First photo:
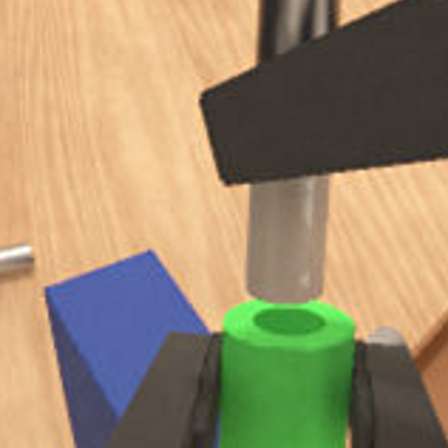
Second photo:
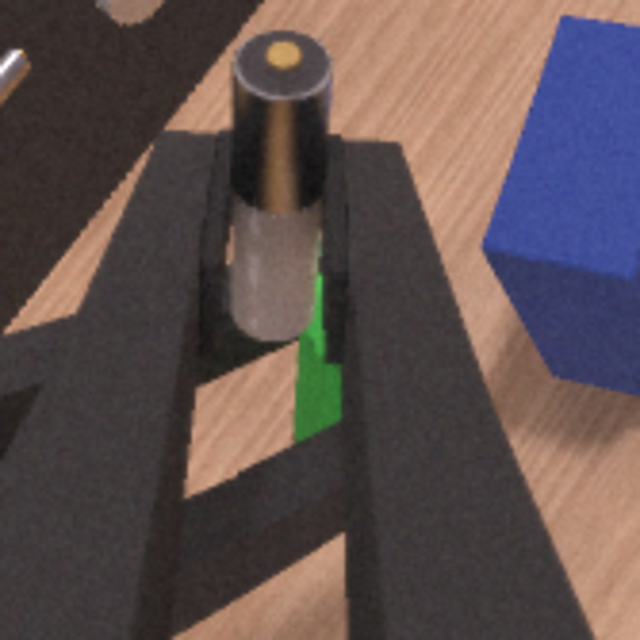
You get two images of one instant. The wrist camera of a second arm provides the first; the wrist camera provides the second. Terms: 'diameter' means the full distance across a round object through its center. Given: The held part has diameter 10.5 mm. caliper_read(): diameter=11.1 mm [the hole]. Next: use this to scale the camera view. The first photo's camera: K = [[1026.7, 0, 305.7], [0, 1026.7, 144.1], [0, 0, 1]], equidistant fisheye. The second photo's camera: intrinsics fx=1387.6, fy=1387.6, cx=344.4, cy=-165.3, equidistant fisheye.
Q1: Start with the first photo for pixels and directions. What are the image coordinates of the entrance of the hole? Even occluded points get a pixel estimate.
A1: [289, 321]

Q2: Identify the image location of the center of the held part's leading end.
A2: [284, 291]

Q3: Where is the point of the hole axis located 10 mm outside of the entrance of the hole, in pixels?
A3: [292, 258]

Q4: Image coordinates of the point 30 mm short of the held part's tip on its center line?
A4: [296, 67]

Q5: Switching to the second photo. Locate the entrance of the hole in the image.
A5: [374, 313]

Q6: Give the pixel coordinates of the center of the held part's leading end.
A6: [272, 309]

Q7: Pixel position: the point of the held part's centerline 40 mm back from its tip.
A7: [282, 88]

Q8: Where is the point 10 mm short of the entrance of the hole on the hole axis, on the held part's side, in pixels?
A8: [380, 269]

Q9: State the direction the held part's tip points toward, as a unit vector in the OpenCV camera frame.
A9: [-0.06, 0.82, 0.57]

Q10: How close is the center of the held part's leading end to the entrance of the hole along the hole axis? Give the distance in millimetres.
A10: 11.0 mm

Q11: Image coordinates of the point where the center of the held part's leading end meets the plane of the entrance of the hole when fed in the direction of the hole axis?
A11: [271, 357]

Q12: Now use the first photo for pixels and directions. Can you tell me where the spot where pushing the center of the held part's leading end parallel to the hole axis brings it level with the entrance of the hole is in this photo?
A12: [280, 365]

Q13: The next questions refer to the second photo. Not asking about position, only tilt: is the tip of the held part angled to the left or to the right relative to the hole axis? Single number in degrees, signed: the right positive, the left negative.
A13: 0

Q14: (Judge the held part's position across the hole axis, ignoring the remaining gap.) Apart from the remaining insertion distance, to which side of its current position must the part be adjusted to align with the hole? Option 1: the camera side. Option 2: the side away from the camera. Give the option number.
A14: 2

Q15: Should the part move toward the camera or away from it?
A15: away

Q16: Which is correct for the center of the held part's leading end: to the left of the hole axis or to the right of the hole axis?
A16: Left

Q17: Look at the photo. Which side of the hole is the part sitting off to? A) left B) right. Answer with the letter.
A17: A
